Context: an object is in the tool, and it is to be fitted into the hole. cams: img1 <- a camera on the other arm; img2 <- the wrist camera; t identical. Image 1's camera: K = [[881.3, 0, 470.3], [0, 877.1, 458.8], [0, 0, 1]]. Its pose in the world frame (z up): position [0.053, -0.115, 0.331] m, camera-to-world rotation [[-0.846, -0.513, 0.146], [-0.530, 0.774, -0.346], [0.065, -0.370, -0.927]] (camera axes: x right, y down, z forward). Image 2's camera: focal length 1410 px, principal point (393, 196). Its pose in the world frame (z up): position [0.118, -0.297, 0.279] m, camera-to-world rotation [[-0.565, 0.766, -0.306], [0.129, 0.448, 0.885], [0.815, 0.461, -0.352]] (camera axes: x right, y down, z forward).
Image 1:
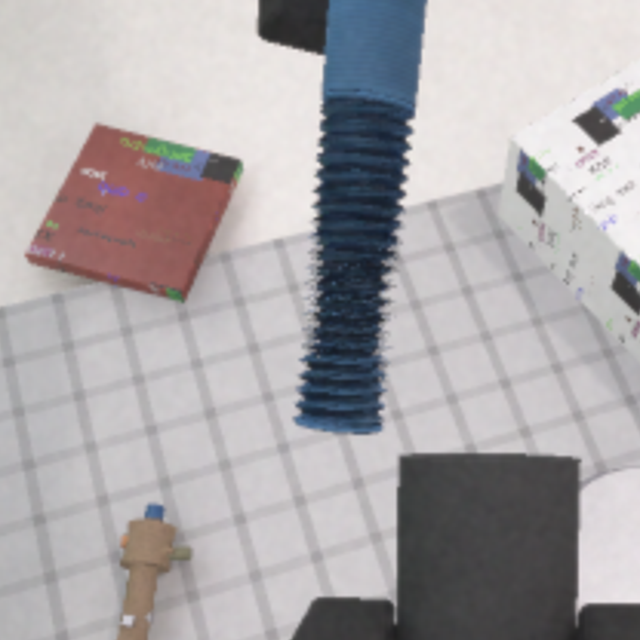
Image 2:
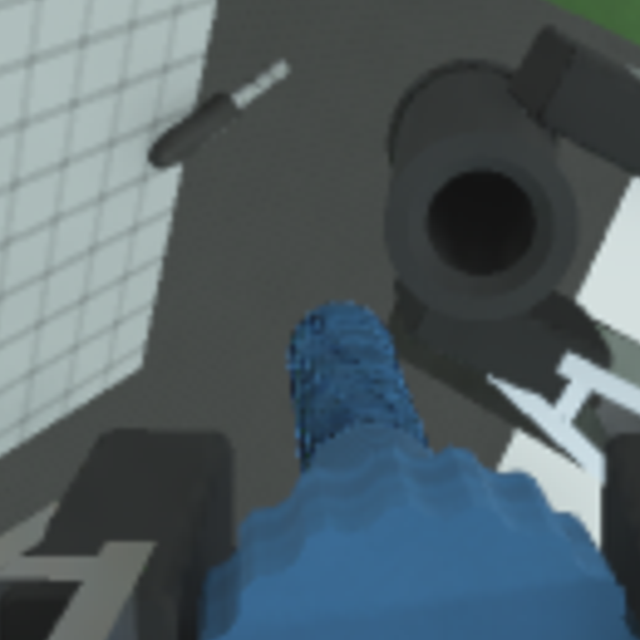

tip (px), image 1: (338, 427)
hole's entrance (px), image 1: (489, 457)
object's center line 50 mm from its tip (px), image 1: (376, 22)
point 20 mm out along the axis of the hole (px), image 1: (492, 291)
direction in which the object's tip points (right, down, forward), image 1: [-0.12, 0.98, 0.16]
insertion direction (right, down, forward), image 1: [-0.02, 1.00, 0.05]
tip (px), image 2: (339, 350)
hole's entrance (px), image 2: (481, 227)
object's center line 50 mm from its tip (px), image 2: (381, 536)
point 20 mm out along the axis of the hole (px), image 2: (486, 277)
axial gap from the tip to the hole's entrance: 3.2 mm
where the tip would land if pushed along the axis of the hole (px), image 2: (341, 341)
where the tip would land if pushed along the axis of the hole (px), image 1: (338, 451)
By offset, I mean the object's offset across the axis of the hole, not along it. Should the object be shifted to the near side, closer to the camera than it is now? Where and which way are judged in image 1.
Yes
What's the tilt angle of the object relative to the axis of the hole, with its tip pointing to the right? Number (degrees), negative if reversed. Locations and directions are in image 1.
-5
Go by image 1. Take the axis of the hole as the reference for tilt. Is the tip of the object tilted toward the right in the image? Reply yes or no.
no
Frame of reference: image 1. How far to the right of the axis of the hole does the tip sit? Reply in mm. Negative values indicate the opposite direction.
-18.9
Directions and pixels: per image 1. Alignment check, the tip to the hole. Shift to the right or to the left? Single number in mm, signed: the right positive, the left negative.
18.9
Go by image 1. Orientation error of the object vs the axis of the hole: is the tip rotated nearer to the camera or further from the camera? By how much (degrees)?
further, 6 deg
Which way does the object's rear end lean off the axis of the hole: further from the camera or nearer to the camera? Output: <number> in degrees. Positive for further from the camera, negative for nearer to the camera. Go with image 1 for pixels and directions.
-6
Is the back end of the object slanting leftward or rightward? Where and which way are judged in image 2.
It slants rightward.
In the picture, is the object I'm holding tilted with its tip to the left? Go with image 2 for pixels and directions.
Yes
